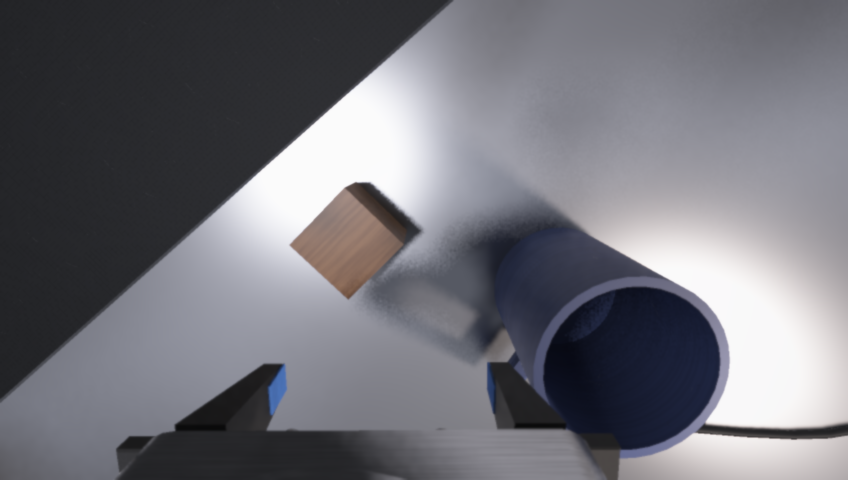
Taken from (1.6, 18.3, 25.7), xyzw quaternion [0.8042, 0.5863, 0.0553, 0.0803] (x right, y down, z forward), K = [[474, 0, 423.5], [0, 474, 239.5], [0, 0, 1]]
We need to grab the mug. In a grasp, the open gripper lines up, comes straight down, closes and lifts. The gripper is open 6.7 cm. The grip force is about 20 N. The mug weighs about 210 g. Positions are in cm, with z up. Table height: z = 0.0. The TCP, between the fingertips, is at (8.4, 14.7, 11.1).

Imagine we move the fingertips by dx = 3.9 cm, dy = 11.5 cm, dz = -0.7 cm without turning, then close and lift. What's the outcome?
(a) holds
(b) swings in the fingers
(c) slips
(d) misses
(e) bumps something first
d

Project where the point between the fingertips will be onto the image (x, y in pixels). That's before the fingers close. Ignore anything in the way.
(737, 372)

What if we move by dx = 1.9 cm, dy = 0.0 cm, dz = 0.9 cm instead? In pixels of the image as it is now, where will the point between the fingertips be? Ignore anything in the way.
(402, 439)

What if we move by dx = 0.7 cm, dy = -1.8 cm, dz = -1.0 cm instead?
(347, 393)

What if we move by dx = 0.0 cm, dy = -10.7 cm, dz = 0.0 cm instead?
(94, 462)

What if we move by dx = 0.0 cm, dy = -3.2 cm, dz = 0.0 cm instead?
(297, 402)
